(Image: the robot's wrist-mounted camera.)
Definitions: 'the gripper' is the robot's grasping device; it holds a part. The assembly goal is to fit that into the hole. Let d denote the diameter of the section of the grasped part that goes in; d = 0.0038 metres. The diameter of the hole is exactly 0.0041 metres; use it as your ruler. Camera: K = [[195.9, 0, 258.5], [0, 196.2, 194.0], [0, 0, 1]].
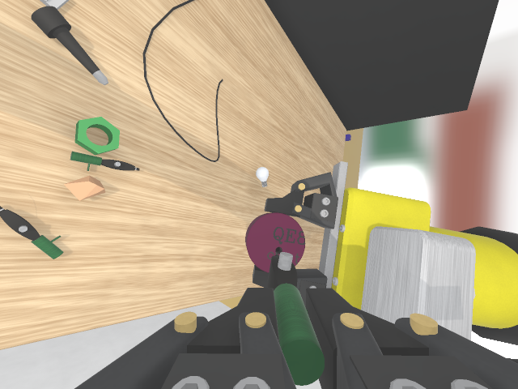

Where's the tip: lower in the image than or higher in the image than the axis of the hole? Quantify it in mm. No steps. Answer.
2.0 mm lower
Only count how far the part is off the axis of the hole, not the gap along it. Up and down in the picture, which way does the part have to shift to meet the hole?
Up
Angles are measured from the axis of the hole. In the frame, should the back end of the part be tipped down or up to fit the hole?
up
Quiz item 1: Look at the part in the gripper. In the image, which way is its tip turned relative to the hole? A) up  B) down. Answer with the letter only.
A
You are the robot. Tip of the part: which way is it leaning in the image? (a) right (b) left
a
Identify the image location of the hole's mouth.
(278, 250)
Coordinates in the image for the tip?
(277, 257)
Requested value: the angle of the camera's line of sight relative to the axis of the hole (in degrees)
16
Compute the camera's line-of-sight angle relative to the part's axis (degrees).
19
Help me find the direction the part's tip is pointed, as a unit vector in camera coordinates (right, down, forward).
[0.02, -0.01, 1.00]
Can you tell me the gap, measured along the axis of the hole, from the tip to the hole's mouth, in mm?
11.3
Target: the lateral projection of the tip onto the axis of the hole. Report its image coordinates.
(282, 254)
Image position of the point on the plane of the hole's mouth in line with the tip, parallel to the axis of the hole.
(273, 253)
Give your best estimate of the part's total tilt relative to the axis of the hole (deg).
9
